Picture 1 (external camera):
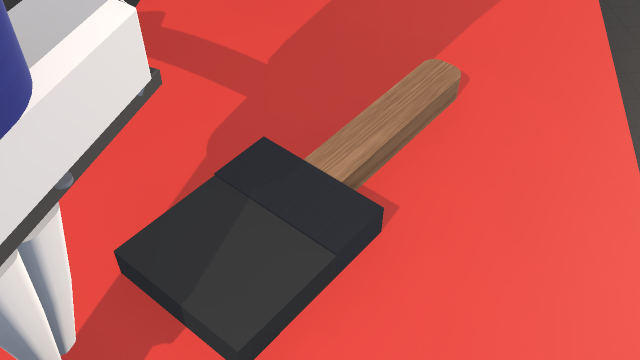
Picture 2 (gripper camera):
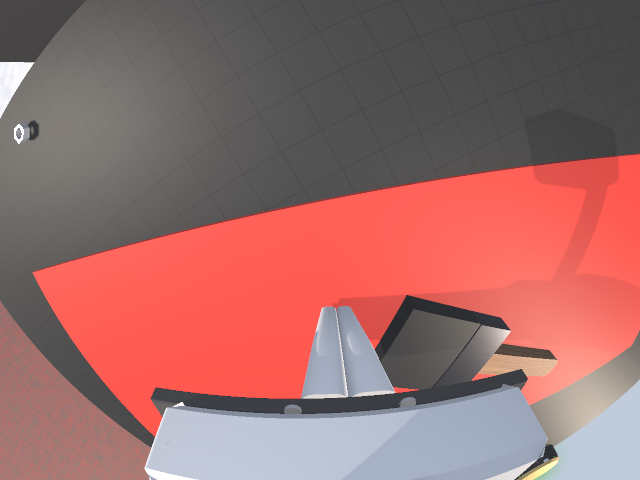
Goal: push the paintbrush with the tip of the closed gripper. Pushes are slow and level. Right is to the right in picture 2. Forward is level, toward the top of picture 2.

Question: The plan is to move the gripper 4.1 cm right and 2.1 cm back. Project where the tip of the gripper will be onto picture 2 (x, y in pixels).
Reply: [412, 338]

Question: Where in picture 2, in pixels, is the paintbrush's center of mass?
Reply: [471, 356]

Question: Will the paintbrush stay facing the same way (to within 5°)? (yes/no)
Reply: yes

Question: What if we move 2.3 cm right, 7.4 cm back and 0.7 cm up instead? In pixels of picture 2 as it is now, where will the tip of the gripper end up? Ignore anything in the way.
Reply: [370, 409]

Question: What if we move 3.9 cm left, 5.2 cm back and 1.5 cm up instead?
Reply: [262, 401]
